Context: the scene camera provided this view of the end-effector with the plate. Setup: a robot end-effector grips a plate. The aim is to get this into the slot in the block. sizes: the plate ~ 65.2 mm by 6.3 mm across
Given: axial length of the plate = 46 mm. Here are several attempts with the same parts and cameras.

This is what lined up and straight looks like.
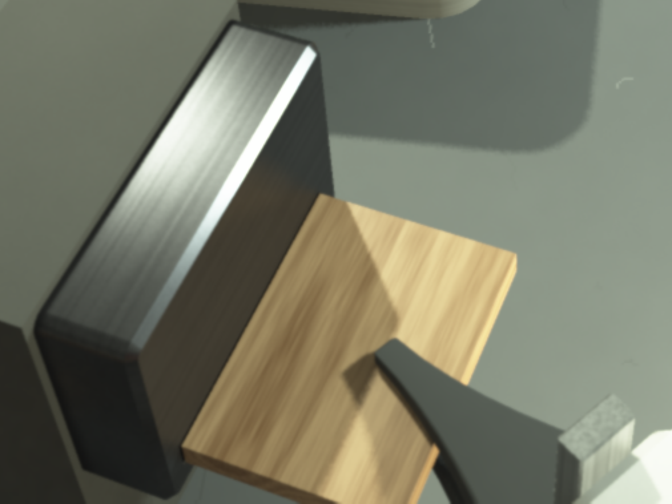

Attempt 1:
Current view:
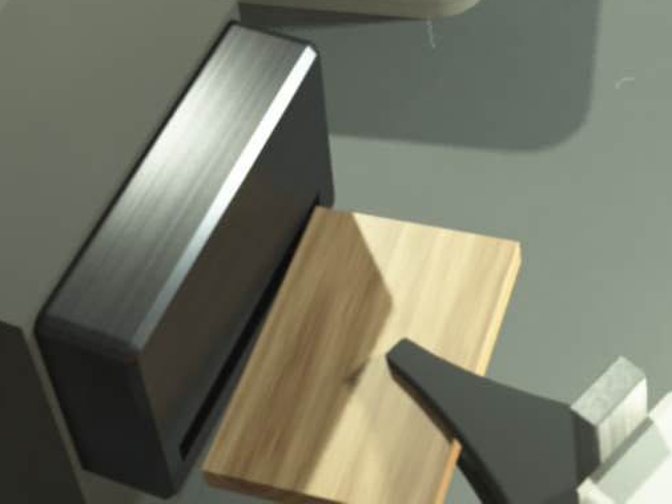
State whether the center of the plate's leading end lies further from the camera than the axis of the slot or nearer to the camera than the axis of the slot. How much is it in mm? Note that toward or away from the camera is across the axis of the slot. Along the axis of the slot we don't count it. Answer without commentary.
nearer, 2 mm
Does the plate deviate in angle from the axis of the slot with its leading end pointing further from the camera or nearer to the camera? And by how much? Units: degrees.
further, 2.4°
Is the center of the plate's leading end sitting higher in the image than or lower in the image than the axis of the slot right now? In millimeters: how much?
lower, 3 mm
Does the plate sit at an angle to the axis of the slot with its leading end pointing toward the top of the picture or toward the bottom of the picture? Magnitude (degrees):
down, 6.5°
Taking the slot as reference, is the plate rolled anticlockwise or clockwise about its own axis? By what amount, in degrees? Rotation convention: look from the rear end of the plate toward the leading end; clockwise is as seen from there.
0.0°
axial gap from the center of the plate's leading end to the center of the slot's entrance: 4 mm

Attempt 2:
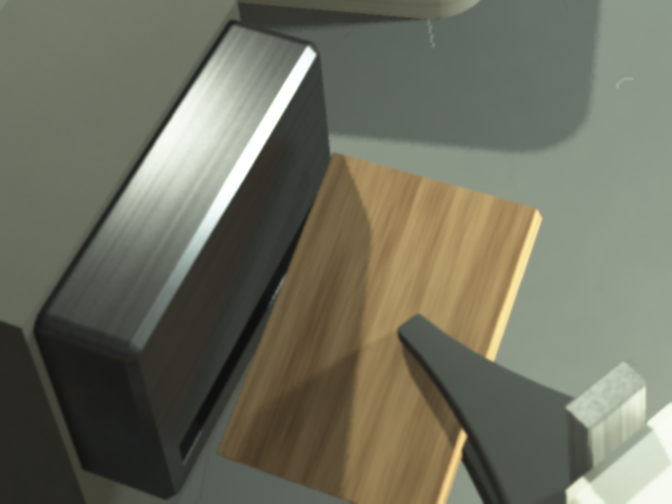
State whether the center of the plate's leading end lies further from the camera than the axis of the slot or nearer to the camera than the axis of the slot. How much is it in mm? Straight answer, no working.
nearer, 3 mm
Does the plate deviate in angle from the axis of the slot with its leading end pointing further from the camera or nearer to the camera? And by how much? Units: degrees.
further, 4.2°
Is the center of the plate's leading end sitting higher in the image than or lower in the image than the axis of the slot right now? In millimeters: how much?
higher, 5 mm
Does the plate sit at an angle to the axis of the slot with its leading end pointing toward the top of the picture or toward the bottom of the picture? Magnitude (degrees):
down, 0.6°
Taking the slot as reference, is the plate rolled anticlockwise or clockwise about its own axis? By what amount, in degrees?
anticlockwise, 21.3°
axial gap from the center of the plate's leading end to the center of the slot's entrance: 5 mm

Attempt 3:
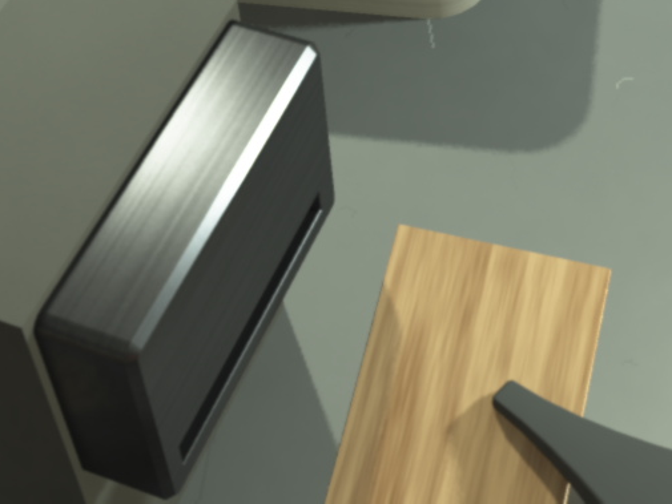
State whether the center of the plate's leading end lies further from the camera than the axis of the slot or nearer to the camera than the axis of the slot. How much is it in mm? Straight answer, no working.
further, 2 mm
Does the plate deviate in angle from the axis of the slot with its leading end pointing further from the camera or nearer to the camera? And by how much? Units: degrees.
nearer, 6.4°
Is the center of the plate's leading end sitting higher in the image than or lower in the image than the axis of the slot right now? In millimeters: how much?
lower, 4 mm
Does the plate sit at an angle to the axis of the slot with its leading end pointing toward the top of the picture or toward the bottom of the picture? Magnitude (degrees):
down, 5.7°
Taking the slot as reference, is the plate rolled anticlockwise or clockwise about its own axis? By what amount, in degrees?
anticlockwise, 13.6°
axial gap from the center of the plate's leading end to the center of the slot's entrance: 25 mm

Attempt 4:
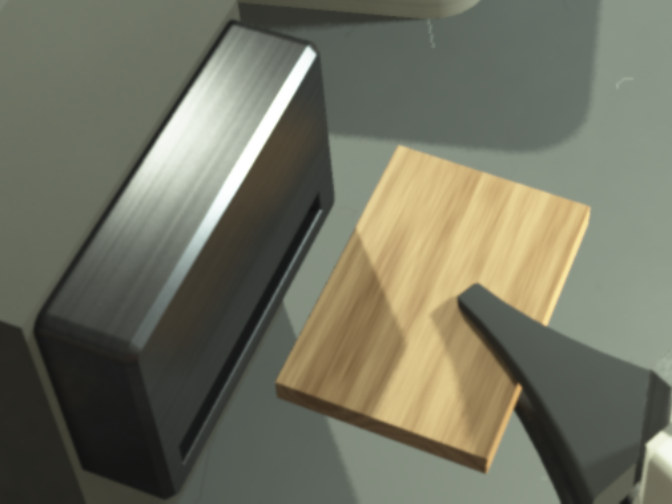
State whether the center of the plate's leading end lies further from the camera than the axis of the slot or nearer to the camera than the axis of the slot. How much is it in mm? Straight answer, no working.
further, 13 mm
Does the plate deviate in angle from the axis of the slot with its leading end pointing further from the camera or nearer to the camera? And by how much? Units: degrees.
nearer, 1.9°
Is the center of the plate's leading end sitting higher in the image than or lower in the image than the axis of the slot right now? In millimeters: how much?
higher, 16 mm
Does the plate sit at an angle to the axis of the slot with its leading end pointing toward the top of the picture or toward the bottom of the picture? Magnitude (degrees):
up, 1.2°
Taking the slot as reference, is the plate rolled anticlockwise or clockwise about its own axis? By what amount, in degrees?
0.0°
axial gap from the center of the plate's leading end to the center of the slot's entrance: 10 mm

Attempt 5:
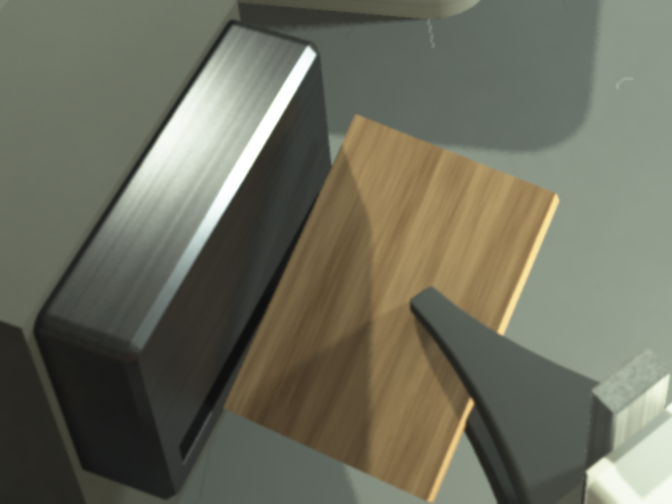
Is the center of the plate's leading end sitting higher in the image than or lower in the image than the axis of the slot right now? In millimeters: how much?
higher, 14 mm
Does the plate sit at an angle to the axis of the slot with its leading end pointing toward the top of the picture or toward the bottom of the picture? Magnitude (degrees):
up, 5.0°
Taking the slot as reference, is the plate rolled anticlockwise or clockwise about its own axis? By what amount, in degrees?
anticlockwise, 26.5°
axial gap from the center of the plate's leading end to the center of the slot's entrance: 5 mm

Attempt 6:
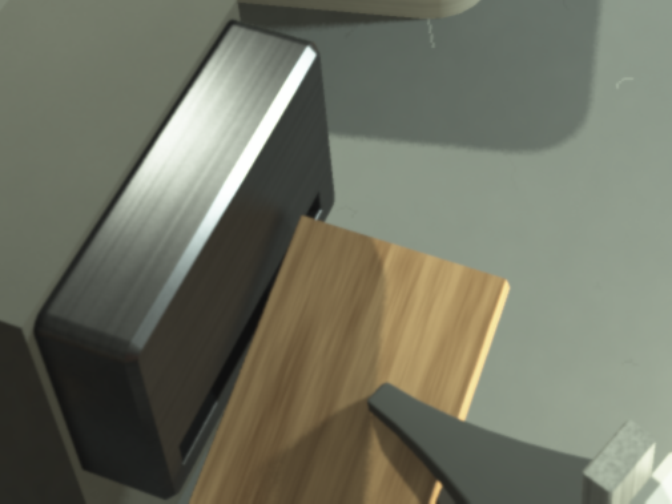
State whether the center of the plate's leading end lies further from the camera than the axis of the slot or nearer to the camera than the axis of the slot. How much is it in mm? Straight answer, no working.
nearer, 2 mm
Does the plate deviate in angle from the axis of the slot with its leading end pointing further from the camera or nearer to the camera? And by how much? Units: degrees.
0.0°
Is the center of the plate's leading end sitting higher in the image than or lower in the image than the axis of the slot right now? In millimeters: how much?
lower, 9 mm
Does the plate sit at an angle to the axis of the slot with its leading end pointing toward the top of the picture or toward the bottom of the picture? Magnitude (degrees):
0.0°
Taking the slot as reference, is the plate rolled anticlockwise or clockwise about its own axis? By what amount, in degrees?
anticlockwise, 21.0°
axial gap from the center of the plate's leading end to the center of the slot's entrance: 2 mm

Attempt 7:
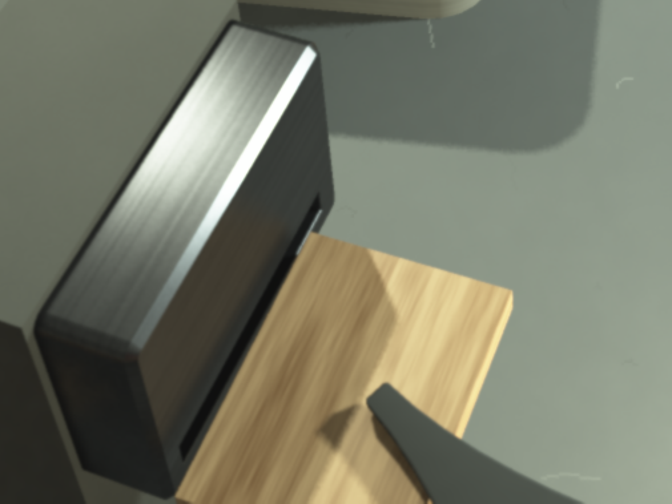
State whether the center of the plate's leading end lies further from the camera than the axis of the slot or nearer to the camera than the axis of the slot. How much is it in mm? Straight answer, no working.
nearer, 5 mm
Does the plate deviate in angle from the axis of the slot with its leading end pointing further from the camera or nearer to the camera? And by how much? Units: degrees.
nearer, 0.8°
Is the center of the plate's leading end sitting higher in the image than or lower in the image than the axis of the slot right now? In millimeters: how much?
lower, 9 mm
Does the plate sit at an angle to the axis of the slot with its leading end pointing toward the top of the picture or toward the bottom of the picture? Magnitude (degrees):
down, 1.1°
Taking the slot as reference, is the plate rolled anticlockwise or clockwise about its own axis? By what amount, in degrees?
clockwise, 0.5°
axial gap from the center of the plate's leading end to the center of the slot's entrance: 3 mm
